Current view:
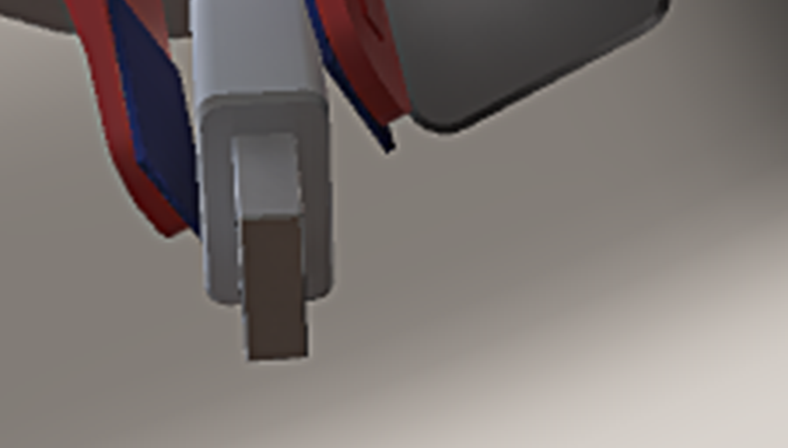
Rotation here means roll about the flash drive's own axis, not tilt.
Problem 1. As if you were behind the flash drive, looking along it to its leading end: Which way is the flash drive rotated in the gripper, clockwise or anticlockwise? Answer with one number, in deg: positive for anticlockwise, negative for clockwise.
+28.0

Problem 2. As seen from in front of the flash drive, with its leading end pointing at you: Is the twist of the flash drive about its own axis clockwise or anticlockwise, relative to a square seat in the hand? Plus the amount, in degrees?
clockwise, 28.0°

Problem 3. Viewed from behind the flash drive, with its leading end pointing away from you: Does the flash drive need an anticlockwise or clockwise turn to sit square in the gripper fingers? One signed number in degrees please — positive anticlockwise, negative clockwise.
-28.0
